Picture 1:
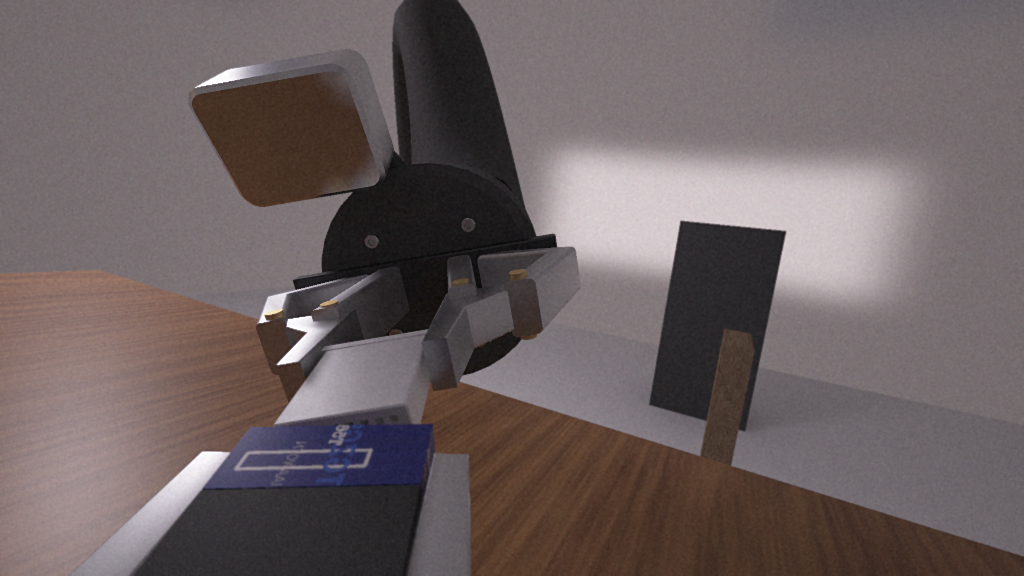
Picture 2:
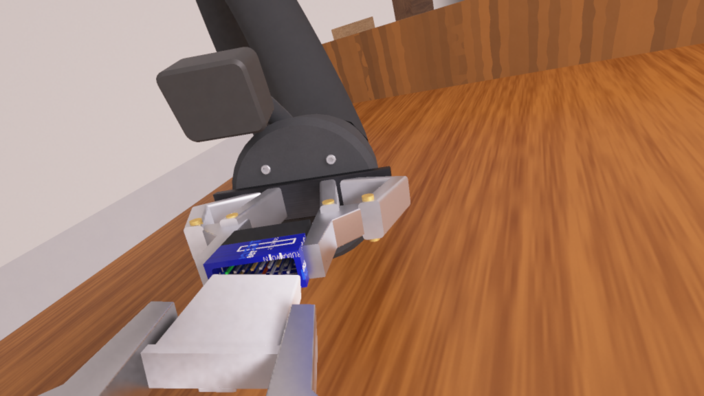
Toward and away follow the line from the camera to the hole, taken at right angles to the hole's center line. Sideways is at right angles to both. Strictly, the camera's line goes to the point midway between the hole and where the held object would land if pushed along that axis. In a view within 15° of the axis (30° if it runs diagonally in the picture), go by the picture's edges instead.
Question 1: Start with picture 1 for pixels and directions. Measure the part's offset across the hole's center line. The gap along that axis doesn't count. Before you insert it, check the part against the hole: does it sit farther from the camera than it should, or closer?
Farther
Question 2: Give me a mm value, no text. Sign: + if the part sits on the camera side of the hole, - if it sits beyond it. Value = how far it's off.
-1
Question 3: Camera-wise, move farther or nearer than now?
Nearer
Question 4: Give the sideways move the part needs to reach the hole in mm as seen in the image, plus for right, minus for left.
+2 mm
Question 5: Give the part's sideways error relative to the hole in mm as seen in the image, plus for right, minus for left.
-2 mm
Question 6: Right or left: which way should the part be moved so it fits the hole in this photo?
right
